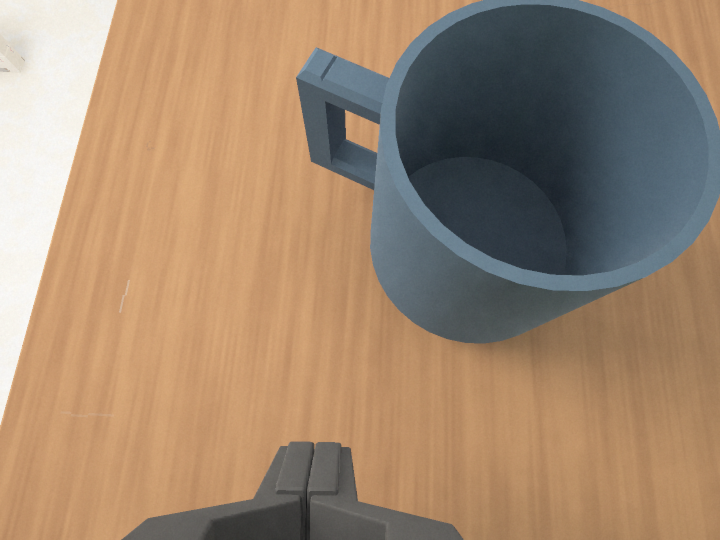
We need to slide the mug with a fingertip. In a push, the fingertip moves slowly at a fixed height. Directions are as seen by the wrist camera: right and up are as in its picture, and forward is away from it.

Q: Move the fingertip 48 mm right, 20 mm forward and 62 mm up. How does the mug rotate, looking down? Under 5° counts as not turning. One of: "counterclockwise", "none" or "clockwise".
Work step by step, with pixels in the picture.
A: The push goes from [314, 482] to [481, 245].
In the picture, it goes mostly up.
The center of mass is at [477, 201]. Projected to the push's height, it's at [488, 183].
The push's line passes right of the center of mass.
Pushing up, right of the center of mass, turns it counterclockwise.
Answer: counterclockwise
